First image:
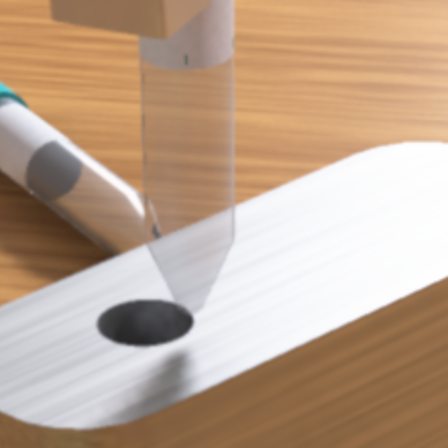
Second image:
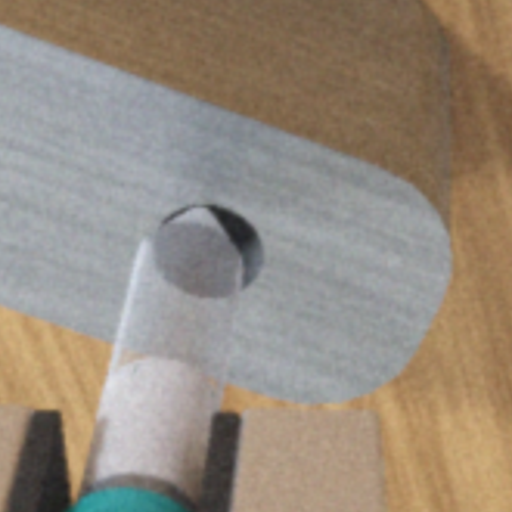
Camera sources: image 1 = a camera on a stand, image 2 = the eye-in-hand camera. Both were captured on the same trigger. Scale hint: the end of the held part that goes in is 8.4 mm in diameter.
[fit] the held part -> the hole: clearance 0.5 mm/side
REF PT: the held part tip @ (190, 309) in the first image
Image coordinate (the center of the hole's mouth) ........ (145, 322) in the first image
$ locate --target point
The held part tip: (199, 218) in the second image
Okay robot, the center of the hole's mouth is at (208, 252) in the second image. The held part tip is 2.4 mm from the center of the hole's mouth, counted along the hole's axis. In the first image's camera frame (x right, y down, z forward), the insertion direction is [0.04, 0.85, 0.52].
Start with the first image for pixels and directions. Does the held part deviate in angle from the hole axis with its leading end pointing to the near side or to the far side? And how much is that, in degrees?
0 degrees

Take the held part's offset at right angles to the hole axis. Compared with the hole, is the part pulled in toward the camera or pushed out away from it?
Pulled in

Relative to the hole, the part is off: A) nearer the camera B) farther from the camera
A

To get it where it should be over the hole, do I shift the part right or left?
left

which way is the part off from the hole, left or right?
right
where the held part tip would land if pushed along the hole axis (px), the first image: (191, 331)
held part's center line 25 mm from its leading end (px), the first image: (186, 65)
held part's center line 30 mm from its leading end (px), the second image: (155, 436)
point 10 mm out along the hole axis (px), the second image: (196, 318)

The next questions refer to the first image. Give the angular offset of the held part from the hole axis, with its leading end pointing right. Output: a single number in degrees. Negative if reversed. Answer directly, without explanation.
-1
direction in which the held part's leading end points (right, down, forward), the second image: [0.00, -0.60, 0.80]
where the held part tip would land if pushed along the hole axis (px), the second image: (202, 202)

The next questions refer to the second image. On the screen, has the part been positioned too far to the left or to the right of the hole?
It has been positioned too far to the left.

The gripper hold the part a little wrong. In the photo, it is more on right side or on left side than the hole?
Left side
